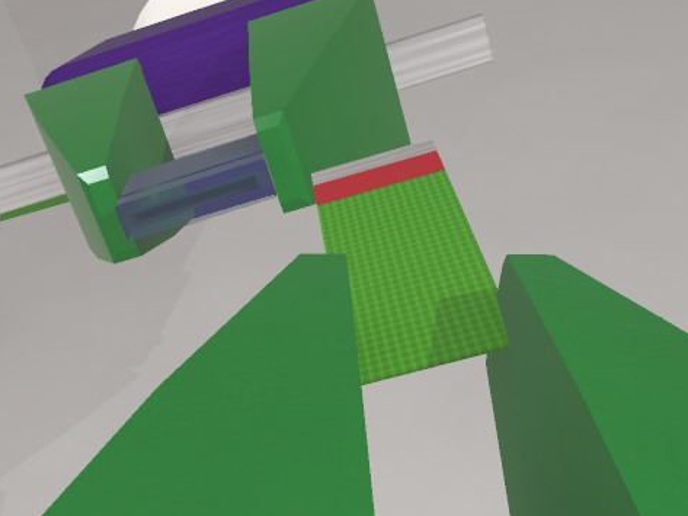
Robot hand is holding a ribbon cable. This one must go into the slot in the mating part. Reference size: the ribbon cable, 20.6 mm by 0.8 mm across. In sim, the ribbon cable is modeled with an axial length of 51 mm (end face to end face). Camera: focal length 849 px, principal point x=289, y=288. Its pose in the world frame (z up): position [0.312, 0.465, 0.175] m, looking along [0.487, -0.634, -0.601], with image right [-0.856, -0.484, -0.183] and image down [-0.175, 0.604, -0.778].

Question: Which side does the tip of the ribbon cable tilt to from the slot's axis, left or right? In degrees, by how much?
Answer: left, 1 degree
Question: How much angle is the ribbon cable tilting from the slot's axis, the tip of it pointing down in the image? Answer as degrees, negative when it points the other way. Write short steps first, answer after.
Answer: Tip at x=371, y=158
50 mm back along its center line: x=433, y=360
If it were straight, that would be at x=434, y=261
The difference has a component of 105.8 px down in the image
At about 8.0 px/mm, that's 105.8 / 8.0 = 13.2 mm
Its tail end leans asin(13.2 / 50) = 15° that way, so its tip points up in the image
Final answer: -15
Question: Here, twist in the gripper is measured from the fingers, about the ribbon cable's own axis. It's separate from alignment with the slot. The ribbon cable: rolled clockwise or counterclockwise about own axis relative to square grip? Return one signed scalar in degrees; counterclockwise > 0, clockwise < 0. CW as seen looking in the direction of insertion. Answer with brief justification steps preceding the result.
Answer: Across its tip, its midline runs from x=312, y=175 to x=431, y=140
Square in the fingers, that would run from x=310, y=160 to x=432, y=155
So it's rolled about 16° counterclockwise
Final answer: 16
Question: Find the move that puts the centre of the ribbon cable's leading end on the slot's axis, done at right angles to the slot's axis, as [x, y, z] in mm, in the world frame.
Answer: [24.5, 18.0, -1.7]
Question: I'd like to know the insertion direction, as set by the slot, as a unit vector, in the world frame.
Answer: [0.56, -0.79, -0.26]
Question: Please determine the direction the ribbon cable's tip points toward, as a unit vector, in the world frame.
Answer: [0.55, -0.83, 0.00]
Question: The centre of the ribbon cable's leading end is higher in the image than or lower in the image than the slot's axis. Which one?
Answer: higher
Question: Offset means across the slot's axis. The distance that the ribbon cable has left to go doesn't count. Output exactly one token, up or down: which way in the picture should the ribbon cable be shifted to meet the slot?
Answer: down
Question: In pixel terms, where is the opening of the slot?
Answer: x=195, y=202
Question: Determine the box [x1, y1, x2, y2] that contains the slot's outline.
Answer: [132, 177, 258, 227]
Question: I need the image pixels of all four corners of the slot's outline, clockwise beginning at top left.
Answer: x=132, y=215, x=254, y=177, x=258, y=188, x=137, y=227
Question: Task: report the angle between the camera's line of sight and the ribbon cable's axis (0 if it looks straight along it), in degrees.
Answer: 30 degrees
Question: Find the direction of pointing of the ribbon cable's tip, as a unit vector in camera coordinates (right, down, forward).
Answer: [-0.07, -0.60, 0.79]
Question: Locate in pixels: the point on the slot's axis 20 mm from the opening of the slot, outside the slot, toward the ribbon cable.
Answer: x=188, y=239
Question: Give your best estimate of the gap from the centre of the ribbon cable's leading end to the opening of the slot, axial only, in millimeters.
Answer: 2.8 mm
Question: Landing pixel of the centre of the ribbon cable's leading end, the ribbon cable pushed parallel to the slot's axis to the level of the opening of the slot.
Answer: x=368, y=154
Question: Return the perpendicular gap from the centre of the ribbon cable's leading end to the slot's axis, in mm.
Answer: 30.5 mm
